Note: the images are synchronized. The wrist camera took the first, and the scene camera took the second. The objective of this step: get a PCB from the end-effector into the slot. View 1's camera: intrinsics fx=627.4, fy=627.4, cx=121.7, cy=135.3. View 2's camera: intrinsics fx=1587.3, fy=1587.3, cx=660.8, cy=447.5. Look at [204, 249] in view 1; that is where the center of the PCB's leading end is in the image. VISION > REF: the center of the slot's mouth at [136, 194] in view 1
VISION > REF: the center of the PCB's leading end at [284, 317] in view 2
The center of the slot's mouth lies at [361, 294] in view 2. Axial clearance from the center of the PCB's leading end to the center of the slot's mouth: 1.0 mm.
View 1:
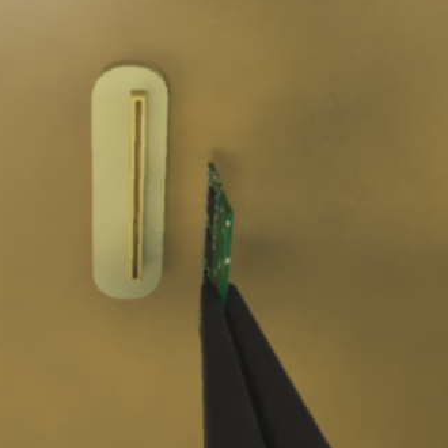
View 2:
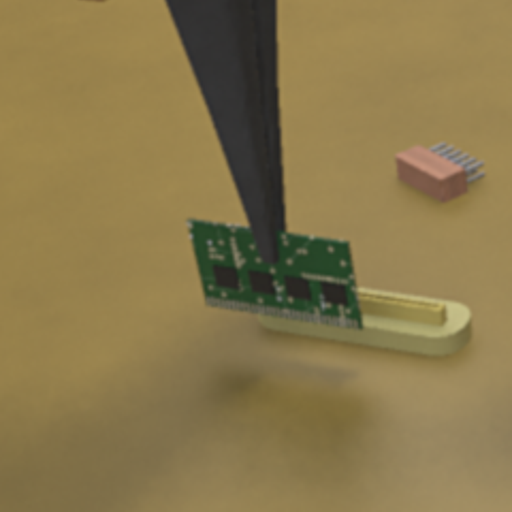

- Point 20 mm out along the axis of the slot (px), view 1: [139, 224]
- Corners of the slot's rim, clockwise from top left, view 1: [135, 102], [141, 102], [138, 276], [132, 276]
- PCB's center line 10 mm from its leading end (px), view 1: [209, 266]
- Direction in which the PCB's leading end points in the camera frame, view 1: [-0.01, -0.34, 0.94]
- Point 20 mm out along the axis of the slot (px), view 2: [353, 246]
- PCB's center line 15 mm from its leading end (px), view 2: [276, 280]
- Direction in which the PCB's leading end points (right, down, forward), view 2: [0.02, 0.79, 0.61]
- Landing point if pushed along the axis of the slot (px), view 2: [284, 319]
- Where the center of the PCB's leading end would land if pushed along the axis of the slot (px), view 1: [204, 248]

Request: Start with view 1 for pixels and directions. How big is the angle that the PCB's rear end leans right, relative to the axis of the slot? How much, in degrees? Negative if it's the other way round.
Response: 0.0

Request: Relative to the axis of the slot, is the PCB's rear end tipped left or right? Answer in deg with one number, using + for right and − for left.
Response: 0.0

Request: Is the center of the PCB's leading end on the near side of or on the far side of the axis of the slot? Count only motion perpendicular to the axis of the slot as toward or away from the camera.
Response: Far side

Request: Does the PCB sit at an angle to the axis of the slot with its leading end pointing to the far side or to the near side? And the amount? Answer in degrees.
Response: 0.0 degrees

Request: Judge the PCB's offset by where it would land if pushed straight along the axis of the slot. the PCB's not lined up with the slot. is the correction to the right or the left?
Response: to the left

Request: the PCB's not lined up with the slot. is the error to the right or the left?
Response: to the right
